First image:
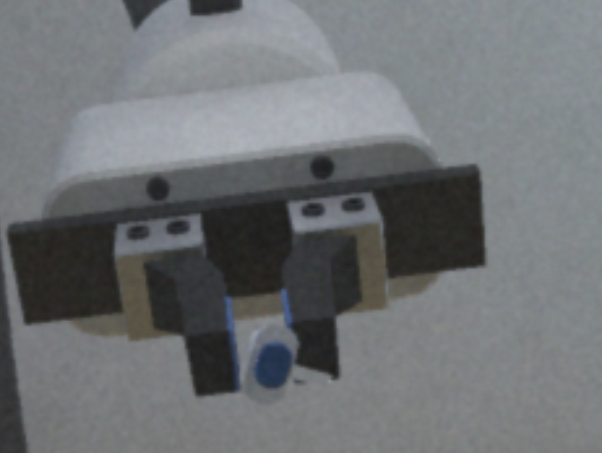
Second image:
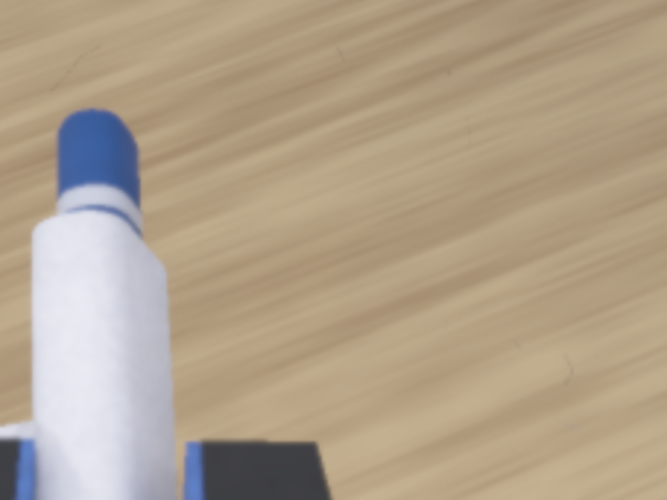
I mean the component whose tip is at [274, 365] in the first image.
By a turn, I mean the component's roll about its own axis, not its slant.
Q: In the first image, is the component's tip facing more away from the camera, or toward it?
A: Toward
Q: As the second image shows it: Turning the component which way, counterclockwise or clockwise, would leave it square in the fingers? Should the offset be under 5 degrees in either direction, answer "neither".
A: Clockwise
